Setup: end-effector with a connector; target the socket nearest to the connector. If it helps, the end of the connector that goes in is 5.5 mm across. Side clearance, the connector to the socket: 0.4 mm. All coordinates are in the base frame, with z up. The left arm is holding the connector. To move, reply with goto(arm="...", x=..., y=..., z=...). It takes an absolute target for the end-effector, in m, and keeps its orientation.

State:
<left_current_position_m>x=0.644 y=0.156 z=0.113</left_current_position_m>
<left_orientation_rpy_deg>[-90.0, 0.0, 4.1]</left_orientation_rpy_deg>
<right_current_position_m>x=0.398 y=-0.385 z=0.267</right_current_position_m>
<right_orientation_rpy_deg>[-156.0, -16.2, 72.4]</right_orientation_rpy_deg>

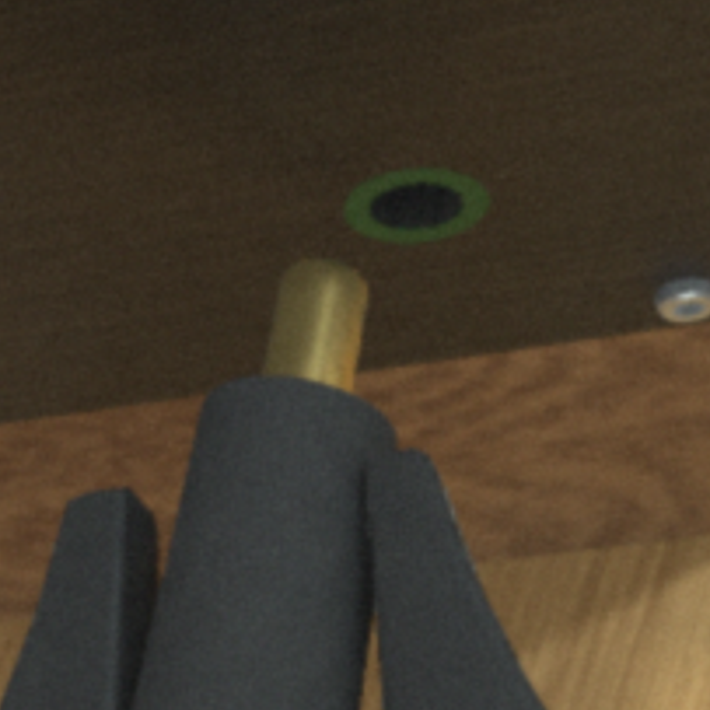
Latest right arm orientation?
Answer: [-156.0, -16.2, 72.4]

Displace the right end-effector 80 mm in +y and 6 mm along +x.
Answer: goto(arm="right", x=0.404, y=-0.305, z=0.267)
